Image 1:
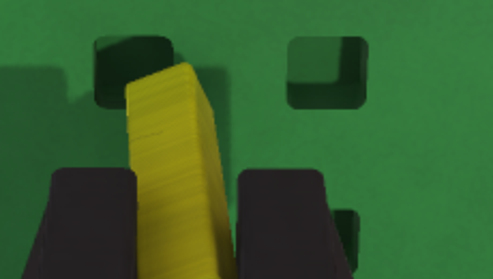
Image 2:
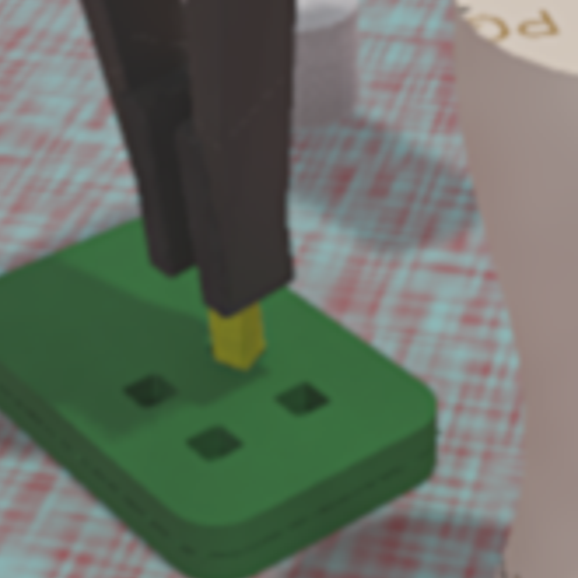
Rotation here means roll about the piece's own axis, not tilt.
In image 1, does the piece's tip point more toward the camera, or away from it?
Away
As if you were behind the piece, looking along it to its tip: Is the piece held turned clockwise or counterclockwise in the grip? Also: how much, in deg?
Counterclockwise, 22°
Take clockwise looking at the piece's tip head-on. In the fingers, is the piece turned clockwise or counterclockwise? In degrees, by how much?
Clockwise, 22°
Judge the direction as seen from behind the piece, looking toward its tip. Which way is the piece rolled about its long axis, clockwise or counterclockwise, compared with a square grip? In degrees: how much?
Counterclockwise, 22°
